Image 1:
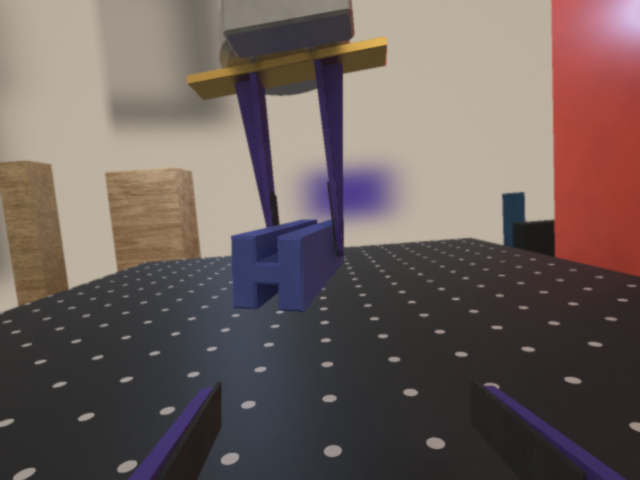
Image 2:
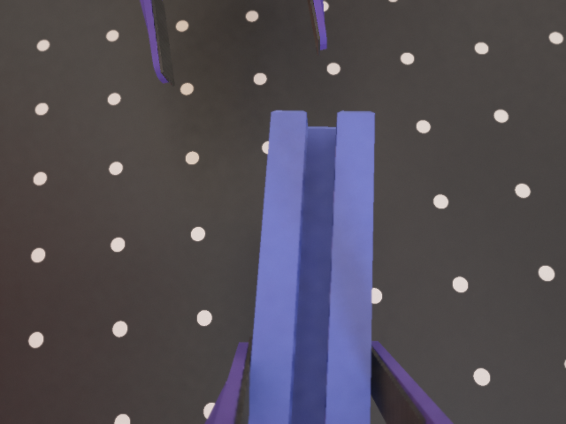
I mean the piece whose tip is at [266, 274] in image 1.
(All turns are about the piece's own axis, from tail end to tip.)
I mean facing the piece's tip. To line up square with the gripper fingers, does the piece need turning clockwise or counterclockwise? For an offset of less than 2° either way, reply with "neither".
Counterclockwise

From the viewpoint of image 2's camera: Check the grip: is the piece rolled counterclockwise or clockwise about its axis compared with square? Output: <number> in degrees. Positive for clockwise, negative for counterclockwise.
-8.2
